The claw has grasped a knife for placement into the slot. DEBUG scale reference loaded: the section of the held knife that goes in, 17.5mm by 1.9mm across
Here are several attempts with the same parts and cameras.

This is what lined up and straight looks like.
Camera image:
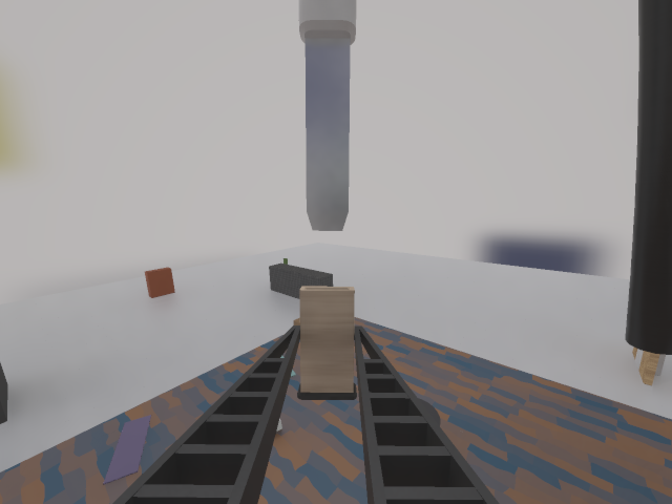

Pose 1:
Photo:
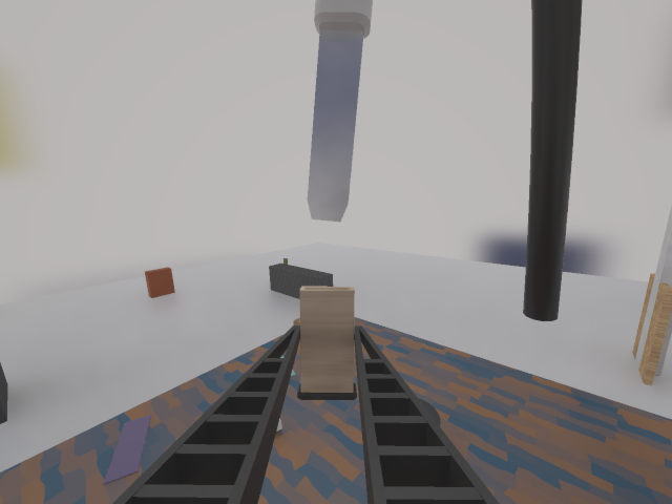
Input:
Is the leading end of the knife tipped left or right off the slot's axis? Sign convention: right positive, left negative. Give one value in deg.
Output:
-4.8

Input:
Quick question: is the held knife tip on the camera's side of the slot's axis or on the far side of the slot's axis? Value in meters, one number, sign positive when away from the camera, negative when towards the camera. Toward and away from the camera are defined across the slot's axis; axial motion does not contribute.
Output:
0.0023

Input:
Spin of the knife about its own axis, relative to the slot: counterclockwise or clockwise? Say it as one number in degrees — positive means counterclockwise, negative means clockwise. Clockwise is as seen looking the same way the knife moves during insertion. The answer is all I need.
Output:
-6.5

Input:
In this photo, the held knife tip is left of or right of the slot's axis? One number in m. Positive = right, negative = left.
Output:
-0.0006
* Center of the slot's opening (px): [327, 288]

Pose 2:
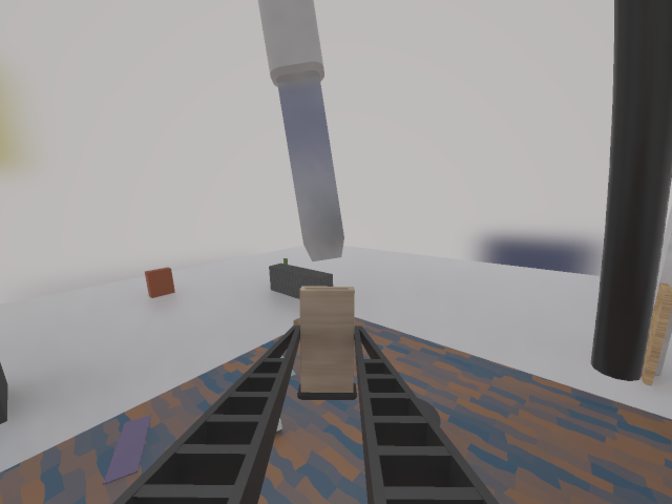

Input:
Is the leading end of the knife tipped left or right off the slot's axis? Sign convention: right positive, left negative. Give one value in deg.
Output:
9.0

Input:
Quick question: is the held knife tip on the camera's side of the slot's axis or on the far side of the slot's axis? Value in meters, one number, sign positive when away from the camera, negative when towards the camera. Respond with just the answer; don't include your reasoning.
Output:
-0.0001

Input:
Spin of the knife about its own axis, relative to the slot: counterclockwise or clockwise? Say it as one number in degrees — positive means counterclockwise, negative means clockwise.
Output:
0.0

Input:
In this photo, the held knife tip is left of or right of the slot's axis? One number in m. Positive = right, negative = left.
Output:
-0.0002
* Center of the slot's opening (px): [327, 288]

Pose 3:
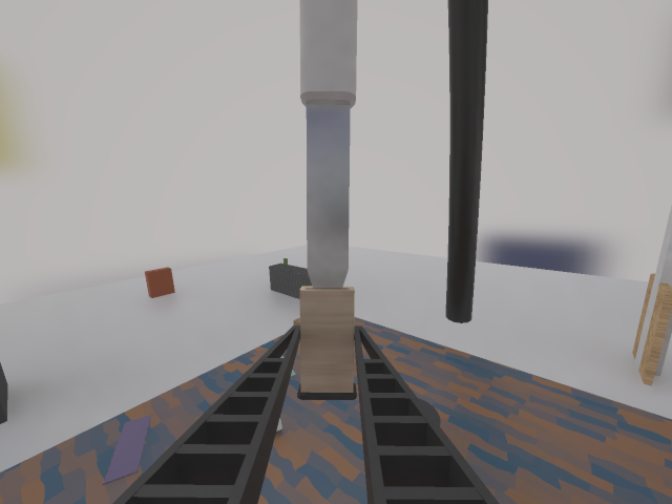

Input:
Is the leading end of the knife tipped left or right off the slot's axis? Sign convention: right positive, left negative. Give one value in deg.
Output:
-0.2

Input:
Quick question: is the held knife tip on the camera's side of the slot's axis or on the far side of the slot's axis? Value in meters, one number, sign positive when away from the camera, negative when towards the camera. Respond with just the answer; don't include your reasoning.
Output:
-0.0004

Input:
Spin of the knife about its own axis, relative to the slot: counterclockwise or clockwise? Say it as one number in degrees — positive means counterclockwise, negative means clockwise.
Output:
0.0

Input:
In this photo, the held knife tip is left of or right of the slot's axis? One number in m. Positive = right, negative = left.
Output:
0.0001
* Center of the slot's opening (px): [327, 288]

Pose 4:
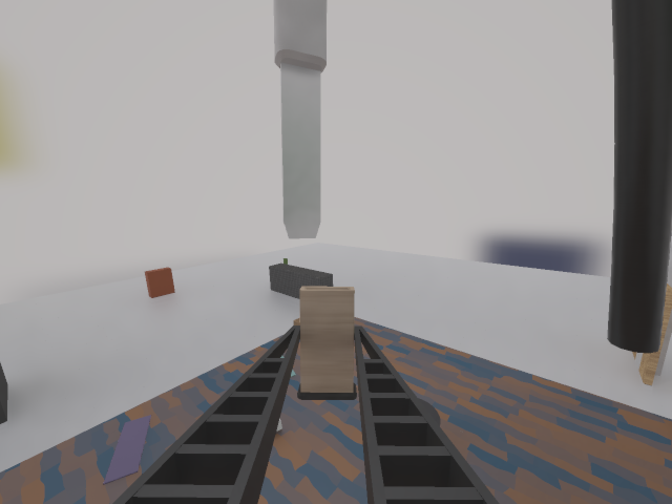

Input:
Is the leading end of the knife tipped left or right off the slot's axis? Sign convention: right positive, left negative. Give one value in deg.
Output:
0.0

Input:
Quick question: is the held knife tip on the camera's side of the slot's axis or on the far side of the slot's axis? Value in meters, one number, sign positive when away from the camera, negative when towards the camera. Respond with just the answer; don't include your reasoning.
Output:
0.0131

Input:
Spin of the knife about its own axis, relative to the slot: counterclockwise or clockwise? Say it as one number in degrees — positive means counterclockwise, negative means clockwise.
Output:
21.6

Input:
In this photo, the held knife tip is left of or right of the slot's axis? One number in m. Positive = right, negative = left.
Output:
-0.0111
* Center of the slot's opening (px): [327, 288]
